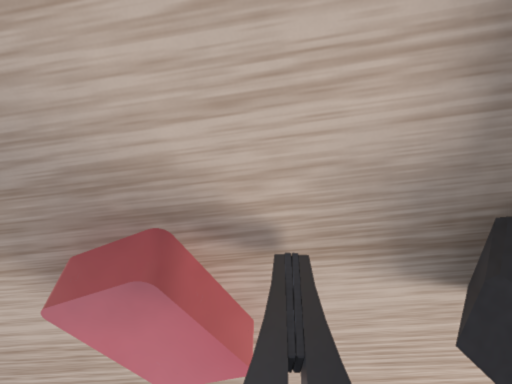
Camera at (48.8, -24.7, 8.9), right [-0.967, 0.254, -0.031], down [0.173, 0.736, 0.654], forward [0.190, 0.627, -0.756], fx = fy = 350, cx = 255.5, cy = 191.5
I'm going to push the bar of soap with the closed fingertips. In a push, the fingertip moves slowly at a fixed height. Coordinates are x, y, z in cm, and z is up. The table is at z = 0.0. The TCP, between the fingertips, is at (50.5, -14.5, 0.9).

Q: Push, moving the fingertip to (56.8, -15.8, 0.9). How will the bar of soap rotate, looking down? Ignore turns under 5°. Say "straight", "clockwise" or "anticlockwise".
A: anticlockwise
